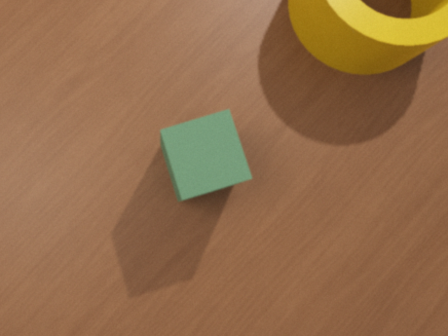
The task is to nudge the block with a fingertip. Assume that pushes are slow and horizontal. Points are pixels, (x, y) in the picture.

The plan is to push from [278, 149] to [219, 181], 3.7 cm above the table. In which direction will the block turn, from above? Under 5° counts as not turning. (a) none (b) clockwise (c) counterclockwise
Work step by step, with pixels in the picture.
In the picture, it goes mostly left.
The center of mass is at [201, 160].
The push's line passes below the center of mass.
Pushing left, below the center of mass, turns it clockwise.
Answer: b
